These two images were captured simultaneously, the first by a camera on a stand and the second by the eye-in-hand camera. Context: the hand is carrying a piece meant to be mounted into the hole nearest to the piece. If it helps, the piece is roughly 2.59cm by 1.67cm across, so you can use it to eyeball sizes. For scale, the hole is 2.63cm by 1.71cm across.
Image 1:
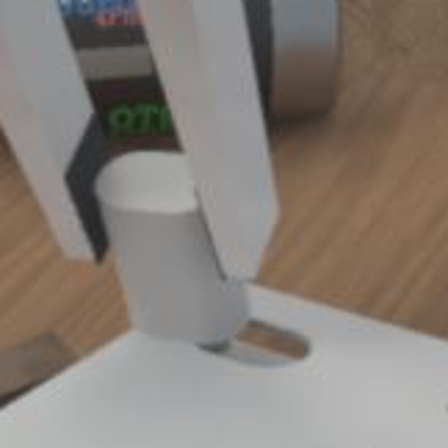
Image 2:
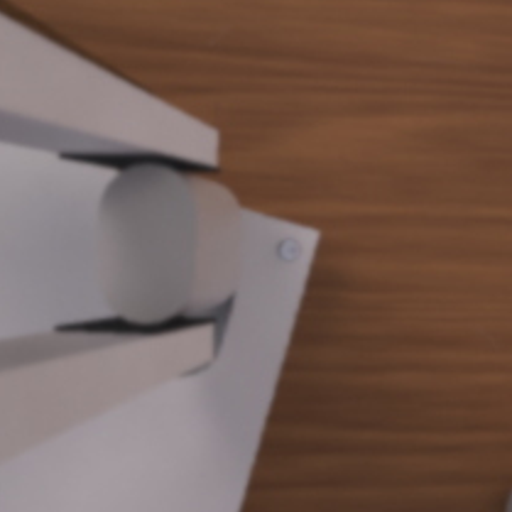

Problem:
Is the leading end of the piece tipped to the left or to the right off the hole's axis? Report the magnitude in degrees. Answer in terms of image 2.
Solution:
Right, 19°
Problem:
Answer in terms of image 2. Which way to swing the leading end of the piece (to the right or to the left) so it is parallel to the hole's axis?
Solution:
Left
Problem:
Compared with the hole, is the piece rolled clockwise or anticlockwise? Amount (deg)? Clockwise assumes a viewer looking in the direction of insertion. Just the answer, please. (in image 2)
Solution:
Anticlockwise, 15°
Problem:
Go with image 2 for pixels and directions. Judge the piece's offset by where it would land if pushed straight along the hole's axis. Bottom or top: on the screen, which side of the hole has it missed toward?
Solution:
top
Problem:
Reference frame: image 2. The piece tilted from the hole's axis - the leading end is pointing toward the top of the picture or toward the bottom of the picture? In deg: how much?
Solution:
Down, 2°
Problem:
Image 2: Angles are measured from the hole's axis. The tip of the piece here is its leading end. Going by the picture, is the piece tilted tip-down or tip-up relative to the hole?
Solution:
tip-down
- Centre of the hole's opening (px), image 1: (251,340)
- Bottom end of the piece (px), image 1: (190,312)
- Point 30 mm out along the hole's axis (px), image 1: (249,204)
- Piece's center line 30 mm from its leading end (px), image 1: (164,204)
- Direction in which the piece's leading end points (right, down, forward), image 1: [0.20, 0.66, 0.72]
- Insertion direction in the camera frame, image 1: [0.04, 0.86, 0.50]
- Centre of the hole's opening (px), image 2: (186,313)
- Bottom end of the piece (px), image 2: (201,244)
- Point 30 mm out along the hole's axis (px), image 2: (199,331)
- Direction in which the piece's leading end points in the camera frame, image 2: [0.12, 0.03, 0.99]
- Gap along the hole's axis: 3.1 mm
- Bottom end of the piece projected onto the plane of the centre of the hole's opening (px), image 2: (199,244)
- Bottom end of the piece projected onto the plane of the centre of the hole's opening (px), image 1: (191,325)
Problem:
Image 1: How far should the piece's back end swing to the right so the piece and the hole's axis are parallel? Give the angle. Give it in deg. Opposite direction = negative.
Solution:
8
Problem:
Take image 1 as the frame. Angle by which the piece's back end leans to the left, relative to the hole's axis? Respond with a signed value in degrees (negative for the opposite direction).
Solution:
8
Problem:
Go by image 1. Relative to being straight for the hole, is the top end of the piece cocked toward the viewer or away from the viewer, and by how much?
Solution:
Toward the viewer, 18°
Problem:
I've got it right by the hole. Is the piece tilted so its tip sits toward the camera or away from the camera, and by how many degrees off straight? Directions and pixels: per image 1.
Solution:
Tip away from the camera, 18°
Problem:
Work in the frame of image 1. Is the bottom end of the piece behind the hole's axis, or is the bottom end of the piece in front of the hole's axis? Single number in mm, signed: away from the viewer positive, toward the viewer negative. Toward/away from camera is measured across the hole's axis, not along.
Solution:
7.3
